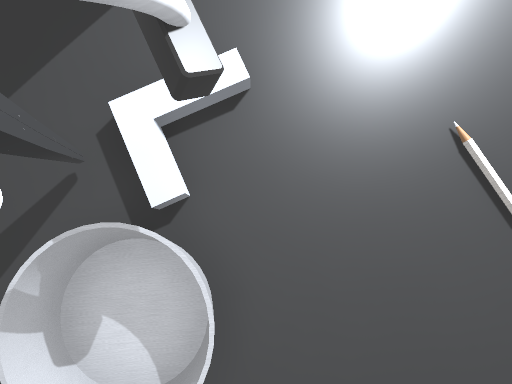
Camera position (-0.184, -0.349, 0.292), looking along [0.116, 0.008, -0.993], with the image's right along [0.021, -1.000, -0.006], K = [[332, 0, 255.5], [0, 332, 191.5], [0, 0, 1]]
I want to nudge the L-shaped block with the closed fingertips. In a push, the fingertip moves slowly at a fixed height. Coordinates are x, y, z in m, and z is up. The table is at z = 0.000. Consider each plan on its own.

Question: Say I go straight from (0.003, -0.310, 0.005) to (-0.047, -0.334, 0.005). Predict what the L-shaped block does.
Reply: It slides, and turns clockwise by about 15° (seen from above).

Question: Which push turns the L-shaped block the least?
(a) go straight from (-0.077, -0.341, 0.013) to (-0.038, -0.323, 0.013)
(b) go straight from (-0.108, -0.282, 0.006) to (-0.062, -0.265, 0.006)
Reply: (b)

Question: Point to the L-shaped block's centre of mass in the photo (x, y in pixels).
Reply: (172, 120)

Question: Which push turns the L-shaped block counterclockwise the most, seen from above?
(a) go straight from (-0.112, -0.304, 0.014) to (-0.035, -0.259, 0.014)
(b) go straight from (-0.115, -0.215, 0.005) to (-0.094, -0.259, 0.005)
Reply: (a)
